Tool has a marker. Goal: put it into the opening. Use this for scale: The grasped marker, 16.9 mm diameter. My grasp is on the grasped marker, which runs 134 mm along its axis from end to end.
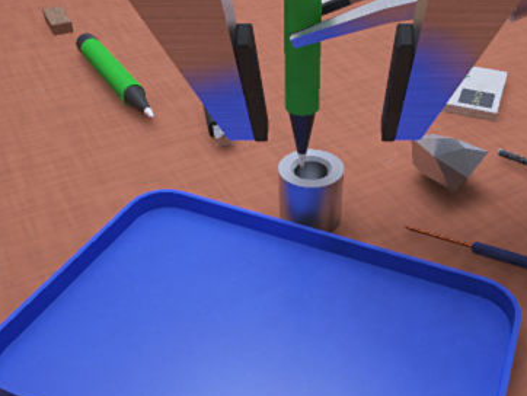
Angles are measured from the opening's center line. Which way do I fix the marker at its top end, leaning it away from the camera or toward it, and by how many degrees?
Toward the camera, 3°
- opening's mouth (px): [311, 167]
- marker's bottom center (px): [301, 165]
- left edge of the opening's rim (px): [294, 167]
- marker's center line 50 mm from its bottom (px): [302, 76]
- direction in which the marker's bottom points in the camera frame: [-0.03, 0.81, 0.59]
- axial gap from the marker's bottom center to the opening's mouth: 1.9 mm
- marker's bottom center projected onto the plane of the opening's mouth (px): [301, 168]
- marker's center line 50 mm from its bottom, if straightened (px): [302, 78]
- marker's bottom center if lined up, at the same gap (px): [311, 164]
